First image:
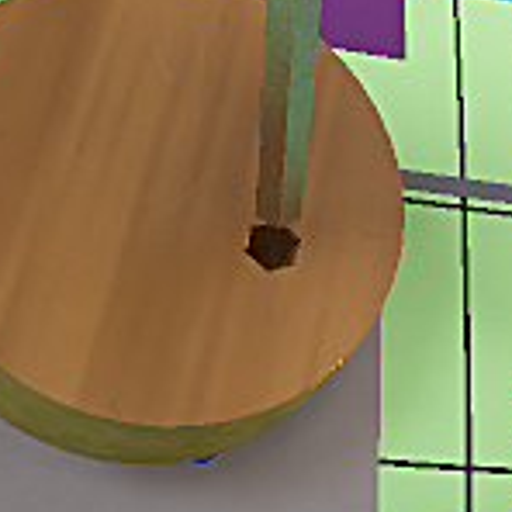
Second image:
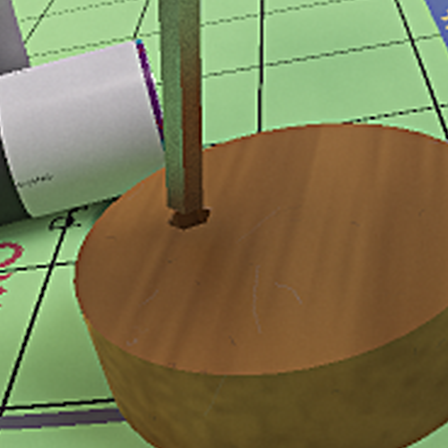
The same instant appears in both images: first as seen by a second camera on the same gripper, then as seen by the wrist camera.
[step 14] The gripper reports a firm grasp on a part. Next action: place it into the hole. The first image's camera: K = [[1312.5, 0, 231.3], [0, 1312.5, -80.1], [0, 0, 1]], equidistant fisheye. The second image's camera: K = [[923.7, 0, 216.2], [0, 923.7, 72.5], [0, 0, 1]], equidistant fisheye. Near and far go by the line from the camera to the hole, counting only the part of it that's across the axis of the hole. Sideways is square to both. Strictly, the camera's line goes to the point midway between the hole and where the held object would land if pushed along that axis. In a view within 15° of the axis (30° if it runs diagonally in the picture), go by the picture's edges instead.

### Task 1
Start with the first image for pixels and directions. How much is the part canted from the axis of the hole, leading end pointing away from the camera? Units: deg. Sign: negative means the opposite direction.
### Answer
-4
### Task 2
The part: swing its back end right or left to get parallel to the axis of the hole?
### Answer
Right
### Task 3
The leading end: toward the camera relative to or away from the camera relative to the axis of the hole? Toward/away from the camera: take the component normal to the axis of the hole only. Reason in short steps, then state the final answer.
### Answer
The first image: leading end at (278, 209), hole at (272, 245)
The second image: leading end at (185, 202), hole at (189, 216)
Let g be the gap along the axis, d the offset away from the first image's camera, and s the offset to the right in the first image
s ≈ -1.9 mm
In the first image it looks 4.4 mm out along the axis: 0.46 g + 0.89 d + 0.01 s = 4.4
In the second image it looks 2.4 mm out along the axis: 0.86 g - 0.4 d + 0.32 s = 2.4
Solving: g = 4.7 mm, d = 2.5 mm
Answer: Away
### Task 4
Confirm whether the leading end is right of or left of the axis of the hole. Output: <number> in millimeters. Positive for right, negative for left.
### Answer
-1.9
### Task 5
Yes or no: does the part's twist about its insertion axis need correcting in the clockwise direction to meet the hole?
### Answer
Yes
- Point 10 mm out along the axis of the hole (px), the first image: (292, 214)
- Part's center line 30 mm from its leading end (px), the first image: (289, 55)
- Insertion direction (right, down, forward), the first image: [-0.22, 0.59, 0.77]
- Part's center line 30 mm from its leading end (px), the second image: (180, 45)
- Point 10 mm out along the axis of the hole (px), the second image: (176, 165)
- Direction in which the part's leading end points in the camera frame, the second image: [0.00, 0.83, 0.56]
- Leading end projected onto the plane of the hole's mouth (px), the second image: (191, 225)
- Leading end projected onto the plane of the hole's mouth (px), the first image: (269, 223)
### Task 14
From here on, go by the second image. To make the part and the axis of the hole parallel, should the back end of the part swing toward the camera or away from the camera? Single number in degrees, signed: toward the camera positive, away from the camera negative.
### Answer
-13
